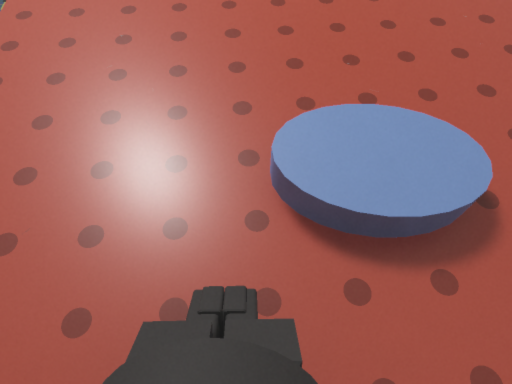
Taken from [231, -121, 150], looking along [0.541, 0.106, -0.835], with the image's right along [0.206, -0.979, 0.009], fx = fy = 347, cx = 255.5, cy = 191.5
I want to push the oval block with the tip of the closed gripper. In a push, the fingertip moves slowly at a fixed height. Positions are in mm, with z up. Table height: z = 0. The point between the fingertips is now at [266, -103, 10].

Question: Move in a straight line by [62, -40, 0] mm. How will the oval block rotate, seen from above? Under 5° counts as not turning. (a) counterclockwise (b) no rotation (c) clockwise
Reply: b

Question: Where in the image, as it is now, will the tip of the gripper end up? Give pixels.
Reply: [338, 198]
